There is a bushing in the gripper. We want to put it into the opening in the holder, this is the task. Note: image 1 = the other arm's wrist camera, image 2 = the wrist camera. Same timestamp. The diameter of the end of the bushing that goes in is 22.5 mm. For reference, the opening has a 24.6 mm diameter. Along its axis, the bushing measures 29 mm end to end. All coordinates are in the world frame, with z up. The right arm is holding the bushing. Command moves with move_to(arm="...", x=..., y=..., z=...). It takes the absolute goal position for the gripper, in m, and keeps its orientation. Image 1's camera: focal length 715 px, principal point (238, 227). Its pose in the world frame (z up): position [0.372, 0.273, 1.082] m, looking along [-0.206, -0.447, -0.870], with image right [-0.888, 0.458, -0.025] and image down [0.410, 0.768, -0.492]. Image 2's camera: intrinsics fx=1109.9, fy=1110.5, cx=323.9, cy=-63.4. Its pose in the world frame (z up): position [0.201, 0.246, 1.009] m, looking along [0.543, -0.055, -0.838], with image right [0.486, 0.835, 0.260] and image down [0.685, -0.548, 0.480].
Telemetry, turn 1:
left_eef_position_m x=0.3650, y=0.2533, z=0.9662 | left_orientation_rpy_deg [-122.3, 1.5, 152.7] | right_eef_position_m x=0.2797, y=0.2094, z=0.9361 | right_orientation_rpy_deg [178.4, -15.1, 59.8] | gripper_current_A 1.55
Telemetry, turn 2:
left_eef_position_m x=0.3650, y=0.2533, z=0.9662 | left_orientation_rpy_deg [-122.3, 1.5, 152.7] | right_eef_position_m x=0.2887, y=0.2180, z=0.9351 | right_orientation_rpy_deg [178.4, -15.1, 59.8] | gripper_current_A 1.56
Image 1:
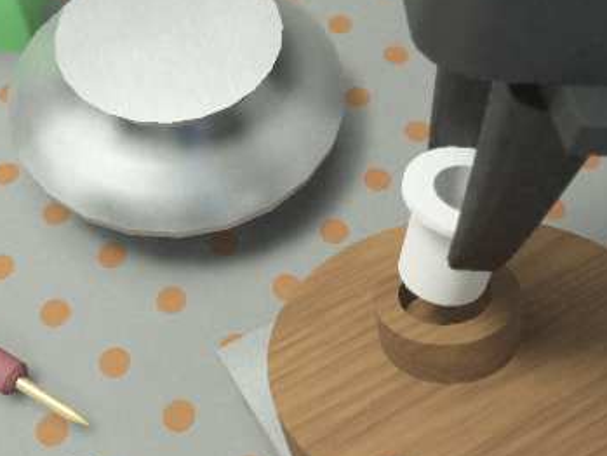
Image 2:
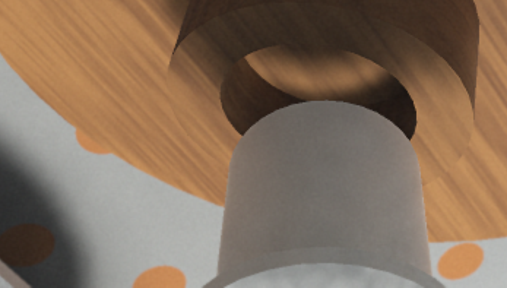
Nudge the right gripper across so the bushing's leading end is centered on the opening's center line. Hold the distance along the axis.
move_to(arm="right", x=0.2873, y=0.2163, z=0.9342)
